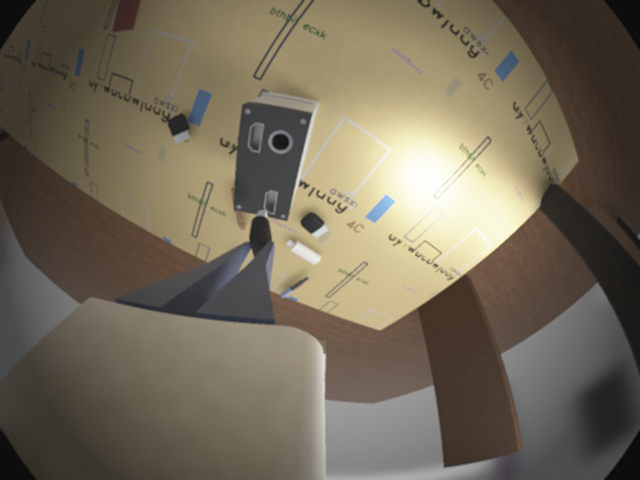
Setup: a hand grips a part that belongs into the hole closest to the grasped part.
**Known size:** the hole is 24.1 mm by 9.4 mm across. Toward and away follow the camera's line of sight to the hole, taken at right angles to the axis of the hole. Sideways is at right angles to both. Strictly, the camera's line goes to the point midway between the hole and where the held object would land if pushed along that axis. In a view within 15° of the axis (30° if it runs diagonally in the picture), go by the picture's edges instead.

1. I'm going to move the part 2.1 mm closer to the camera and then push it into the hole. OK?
No. Swing the part's back end 9° left, pivoting on its leading end. Turn it 14° clockwise, as seen from its back end. Then make that move, and guide it straight in.
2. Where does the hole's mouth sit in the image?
(270, 202)
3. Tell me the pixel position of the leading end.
(263, 220)
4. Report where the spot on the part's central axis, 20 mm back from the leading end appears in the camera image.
(261, 236)
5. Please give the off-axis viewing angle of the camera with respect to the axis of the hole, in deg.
34
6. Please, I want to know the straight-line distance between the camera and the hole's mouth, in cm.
22.5 cm
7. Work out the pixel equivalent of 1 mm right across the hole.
1.0
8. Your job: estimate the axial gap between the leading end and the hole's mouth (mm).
28.2
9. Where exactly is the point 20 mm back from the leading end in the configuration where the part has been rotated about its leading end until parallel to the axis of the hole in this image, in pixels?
(257, 235)
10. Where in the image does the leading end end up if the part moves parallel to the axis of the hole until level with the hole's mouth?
(269, 203)
